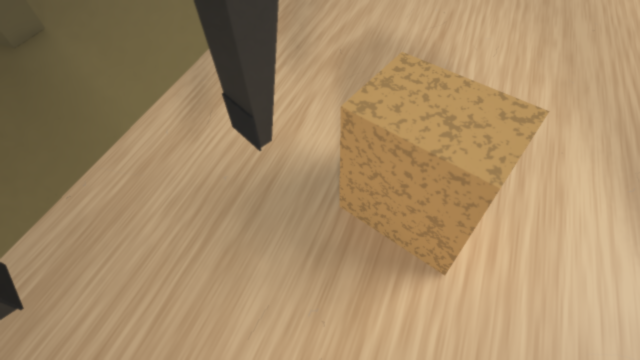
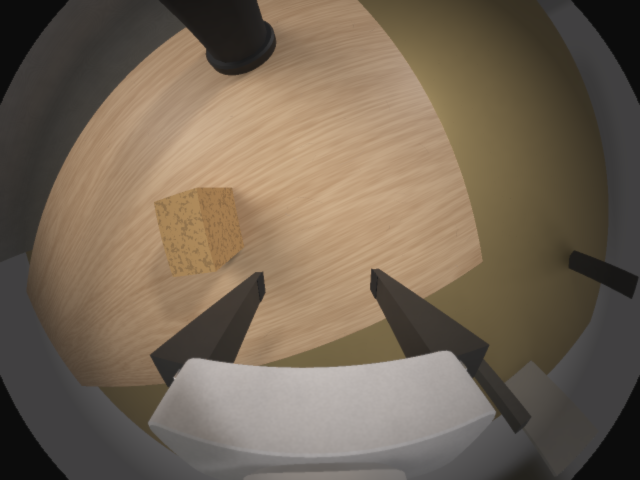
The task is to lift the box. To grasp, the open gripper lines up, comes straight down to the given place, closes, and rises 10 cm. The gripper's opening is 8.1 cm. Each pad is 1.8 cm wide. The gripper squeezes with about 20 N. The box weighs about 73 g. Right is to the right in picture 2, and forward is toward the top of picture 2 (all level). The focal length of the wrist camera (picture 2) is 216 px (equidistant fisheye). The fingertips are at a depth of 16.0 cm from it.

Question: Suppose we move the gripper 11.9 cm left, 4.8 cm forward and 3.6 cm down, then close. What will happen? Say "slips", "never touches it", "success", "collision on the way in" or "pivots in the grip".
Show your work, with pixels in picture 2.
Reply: Open fingertips: (162, 218) and (230, 212)
Their height above the table: 5.5 cm
Way in: clear.
The fingers overlap it by 2.6 cm from their tips.
Width at the pads: 5.2 cm
Once gripped, the pads press on it about 5° from head-on.
Weight: about 73 g
Center of mass: (203, 227), 1.5 cm horizontally from the middle of where it's gripped
The pads can hold that.
Answer: success
